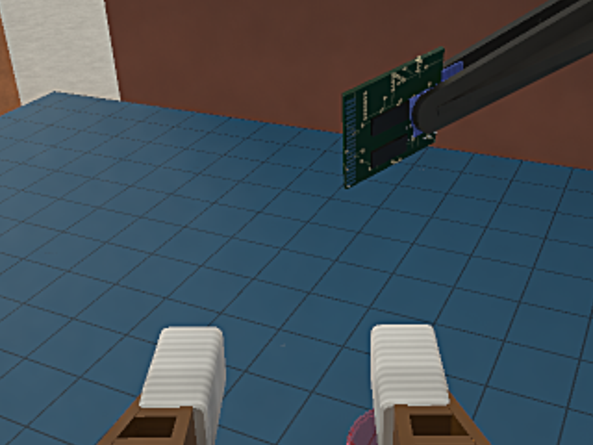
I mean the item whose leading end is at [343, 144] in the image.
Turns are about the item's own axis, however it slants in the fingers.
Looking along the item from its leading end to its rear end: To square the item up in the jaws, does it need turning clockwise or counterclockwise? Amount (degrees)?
Counterclockwise, 15°

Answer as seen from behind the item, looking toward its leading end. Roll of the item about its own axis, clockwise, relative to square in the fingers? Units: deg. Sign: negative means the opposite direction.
-15

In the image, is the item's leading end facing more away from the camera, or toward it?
Toward

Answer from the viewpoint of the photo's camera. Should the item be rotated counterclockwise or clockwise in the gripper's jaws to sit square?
Counterclockwise

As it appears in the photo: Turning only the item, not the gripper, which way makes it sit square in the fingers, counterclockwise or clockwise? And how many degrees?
Counterclockwise, 15°
